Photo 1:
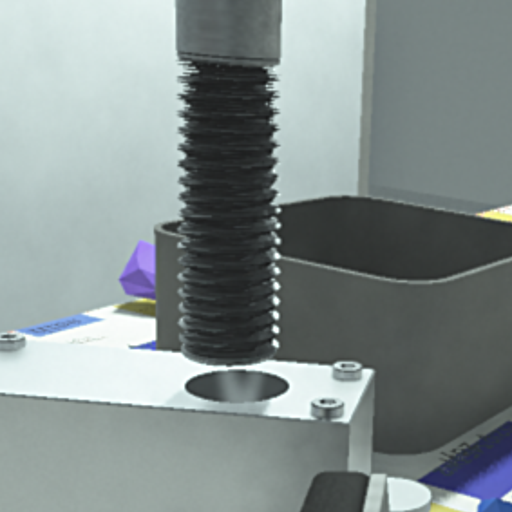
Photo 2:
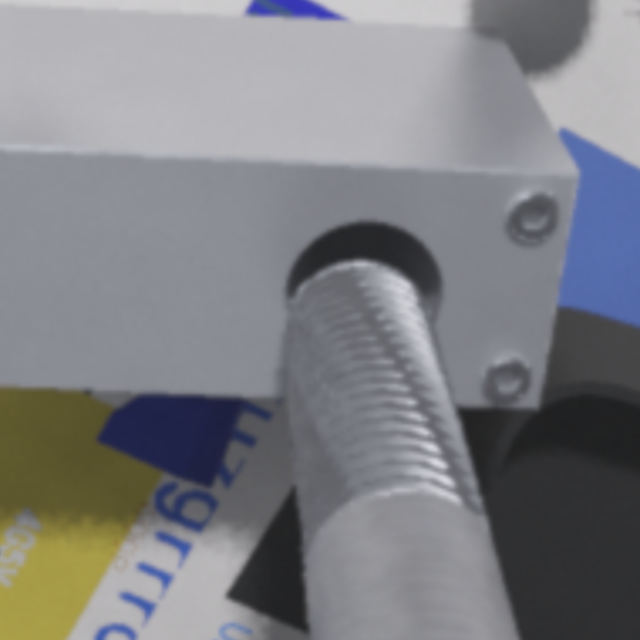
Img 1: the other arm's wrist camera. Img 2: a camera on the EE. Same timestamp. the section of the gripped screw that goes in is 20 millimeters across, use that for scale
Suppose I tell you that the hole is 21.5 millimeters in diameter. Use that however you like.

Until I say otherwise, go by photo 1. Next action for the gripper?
Move the gripped screw 1.7 mm to the right and 1.0 mm further from the camera. Then slide it straight in.
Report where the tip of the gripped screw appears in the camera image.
(229, 353)
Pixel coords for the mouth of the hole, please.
(237, 385)
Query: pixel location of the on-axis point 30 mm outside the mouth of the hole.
(238, 245)
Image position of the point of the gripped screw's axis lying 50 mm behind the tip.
(229, 106)
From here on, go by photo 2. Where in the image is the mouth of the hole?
(363, 296)
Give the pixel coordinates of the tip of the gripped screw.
(356, 328)
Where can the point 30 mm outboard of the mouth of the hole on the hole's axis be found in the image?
(384, 396)
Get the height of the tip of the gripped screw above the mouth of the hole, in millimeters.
7.5 mm
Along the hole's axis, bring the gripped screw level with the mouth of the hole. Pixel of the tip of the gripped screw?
(352, 305)
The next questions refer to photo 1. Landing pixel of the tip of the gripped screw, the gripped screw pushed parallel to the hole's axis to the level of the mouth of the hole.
(229, 387)
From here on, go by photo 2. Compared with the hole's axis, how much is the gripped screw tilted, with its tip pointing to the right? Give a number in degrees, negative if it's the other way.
0
